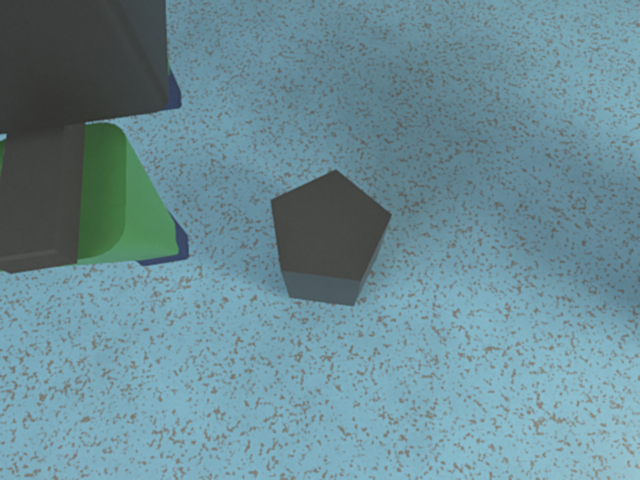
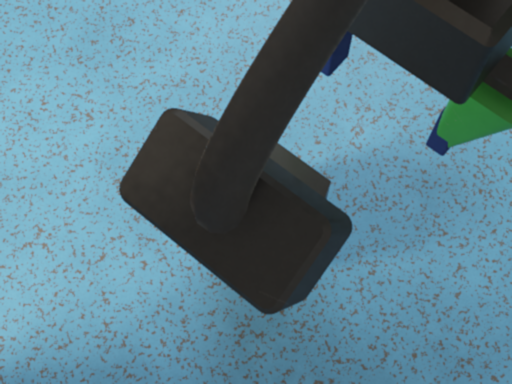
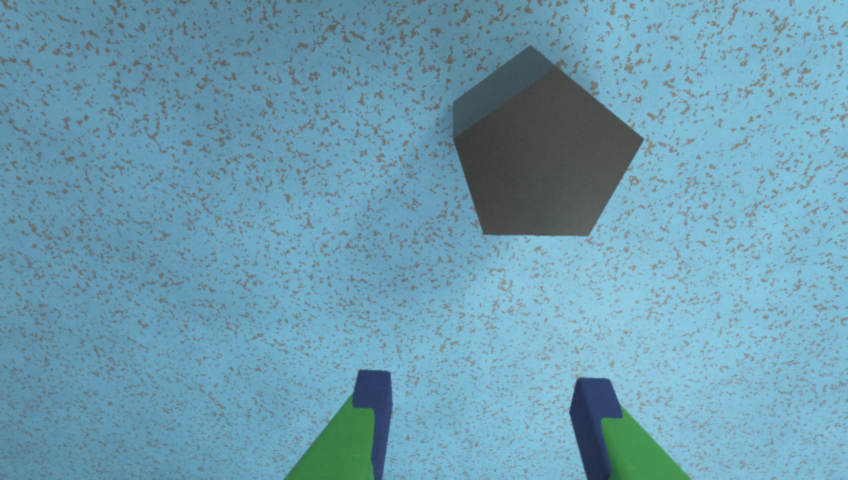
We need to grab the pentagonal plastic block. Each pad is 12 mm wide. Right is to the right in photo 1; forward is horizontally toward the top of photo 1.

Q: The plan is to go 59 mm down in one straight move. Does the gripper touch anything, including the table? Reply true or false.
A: false
